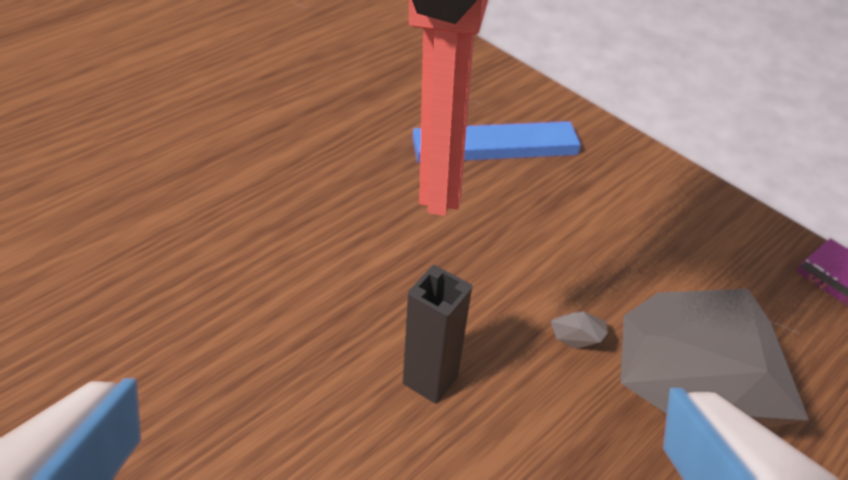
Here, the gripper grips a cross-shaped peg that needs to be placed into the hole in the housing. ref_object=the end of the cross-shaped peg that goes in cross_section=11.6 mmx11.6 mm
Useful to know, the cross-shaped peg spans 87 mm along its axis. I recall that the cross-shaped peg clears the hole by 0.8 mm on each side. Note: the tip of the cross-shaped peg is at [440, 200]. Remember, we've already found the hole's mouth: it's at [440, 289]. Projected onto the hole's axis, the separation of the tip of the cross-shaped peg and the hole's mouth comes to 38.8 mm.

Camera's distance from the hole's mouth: 24.5 cm
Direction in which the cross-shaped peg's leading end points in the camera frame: [-0.02, 0.69, 0.72]
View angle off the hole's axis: 40.0°
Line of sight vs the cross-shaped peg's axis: 46.8°
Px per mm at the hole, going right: 3.0
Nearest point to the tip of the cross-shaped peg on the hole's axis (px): [449, 205]
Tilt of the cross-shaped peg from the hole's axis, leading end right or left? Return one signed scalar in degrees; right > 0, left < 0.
1.9
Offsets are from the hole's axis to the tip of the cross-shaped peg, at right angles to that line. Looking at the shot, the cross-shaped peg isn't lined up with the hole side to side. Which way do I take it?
Right
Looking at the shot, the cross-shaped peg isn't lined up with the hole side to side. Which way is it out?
Left
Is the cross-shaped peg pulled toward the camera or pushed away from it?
pushed
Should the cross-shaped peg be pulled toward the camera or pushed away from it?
pulled
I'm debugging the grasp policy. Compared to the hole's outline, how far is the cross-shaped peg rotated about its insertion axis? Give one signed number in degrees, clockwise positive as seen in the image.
-22.4°
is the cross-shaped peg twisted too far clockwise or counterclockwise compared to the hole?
counterclockwise
